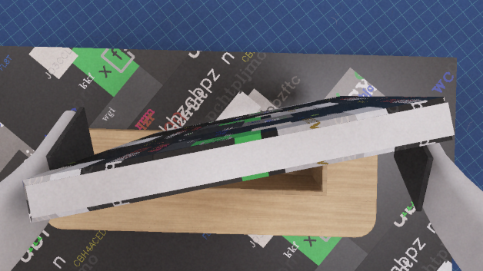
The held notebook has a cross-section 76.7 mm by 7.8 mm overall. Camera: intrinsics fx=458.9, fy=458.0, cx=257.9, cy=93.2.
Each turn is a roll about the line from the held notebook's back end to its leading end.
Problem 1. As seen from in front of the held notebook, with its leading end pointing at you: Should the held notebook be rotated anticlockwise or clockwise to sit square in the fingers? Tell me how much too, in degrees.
11° anticlockwise
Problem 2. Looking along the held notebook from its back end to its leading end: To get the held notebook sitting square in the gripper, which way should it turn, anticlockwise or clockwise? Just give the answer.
Clockwise
